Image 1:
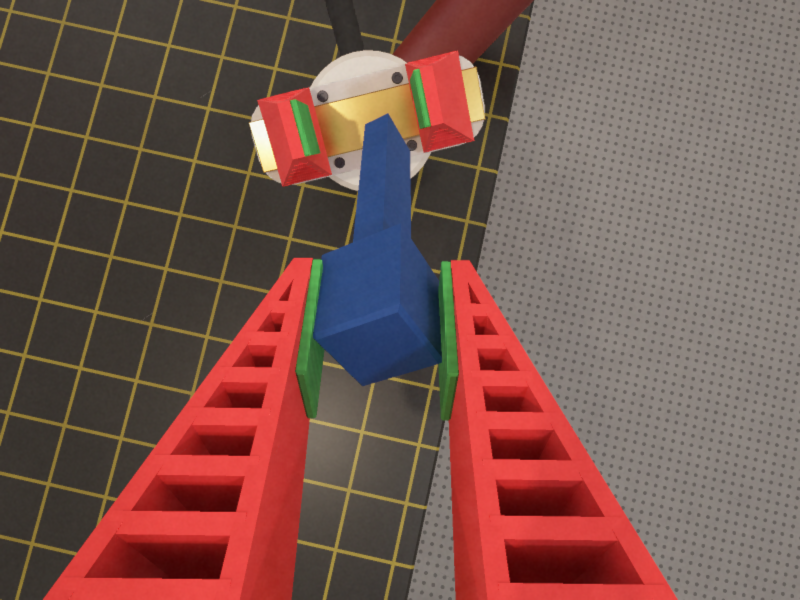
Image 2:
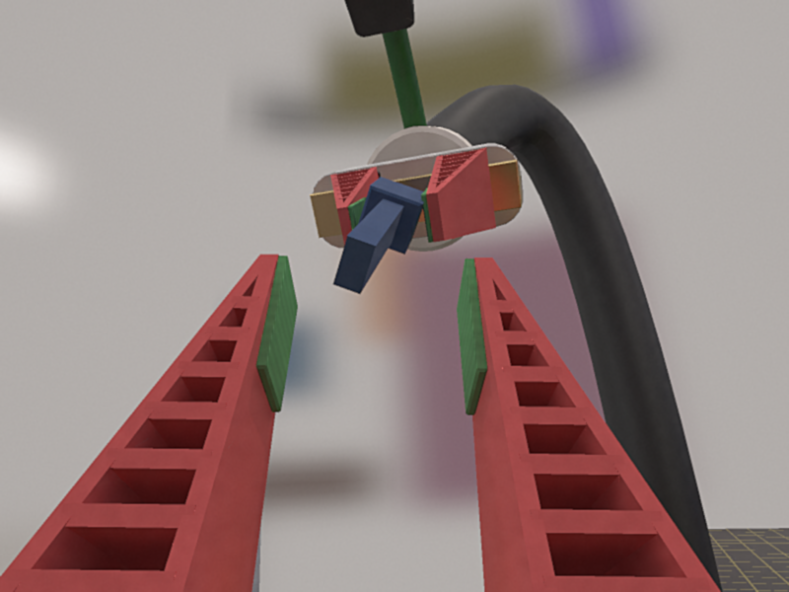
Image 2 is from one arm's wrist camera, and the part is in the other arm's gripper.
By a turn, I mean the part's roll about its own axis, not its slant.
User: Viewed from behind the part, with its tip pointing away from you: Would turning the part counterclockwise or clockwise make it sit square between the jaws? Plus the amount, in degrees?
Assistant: Clockwise, 28°
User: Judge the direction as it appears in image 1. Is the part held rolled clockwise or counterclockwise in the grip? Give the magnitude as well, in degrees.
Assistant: Counterclockwise, 28°
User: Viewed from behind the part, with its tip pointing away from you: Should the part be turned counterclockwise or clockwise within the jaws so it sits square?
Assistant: Clockwise
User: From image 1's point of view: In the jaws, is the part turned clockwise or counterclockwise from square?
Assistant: Counterclockwise
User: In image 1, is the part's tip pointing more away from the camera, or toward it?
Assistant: Away
